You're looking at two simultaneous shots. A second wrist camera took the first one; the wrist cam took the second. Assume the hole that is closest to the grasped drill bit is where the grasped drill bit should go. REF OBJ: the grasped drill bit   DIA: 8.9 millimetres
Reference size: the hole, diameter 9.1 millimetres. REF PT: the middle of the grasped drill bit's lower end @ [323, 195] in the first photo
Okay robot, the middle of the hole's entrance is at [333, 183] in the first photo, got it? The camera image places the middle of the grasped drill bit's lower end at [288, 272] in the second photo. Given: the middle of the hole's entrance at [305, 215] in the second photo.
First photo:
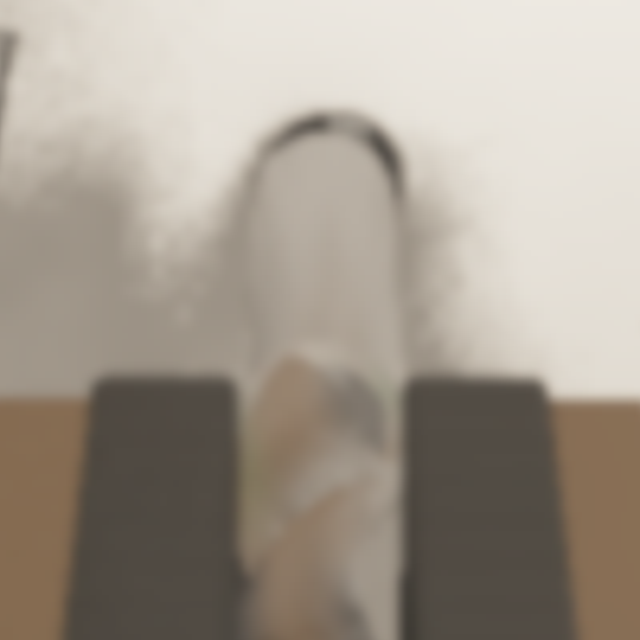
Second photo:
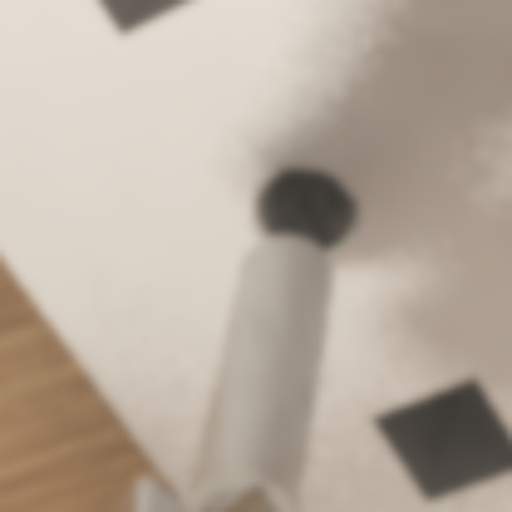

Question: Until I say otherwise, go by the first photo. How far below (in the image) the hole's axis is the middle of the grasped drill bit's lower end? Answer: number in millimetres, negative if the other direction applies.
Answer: -1.2
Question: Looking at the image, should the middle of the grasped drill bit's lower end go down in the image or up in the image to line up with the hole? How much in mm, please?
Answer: Down, 1.2 mm
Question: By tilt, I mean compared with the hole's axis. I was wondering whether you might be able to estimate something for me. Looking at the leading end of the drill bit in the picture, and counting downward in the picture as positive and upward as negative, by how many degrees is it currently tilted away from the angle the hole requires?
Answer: -4°
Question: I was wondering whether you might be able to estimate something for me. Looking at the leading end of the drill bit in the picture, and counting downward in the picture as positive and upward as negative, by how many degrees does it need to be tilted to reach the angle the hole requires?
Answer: +4°
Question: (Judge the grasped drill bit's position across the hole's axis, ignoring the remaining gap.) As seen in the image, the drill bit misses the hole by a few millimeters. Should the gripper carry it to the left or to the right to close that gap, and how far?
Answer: To the right, 0.7 mm
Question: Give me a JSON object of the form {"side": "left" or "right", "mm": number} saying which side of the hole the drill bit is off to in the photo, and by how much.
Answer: {"side": "left", "mm": 0.7}
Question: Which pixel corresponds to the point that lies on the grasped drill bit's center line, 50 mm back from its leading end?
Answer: [320, 523]
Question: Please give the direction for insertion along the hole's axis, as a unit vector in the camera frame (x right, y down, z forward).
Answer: [0.00, -0.07, 1.00]
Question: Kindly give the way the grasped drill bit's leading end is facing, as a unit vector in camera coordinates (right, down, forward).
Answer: [0.00, -0.14, 0.99]
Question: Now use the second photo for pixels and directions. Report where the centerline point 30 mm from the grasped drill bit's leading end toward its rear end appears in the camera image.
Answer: [251, 465]
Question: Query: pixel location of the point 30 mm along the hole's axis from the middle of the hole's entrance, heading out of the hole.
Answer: [253, 407]
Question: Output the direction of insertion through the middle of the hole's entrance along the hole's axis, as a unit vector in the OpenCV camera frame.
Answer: [0.17, -0.68, 0.71]
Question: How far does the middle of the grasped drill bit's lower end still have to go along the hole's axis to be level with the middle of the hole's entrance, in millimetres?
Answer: 7.7 mm
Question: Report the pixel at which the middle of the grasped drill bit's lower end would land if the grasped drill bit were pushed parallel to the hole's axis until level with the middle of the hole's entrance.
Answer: [300, 227]
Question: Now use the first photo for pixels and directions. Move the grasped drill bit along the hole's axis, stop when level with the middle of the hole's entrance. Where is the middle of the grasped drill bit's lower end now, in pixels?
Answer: [323, 165]
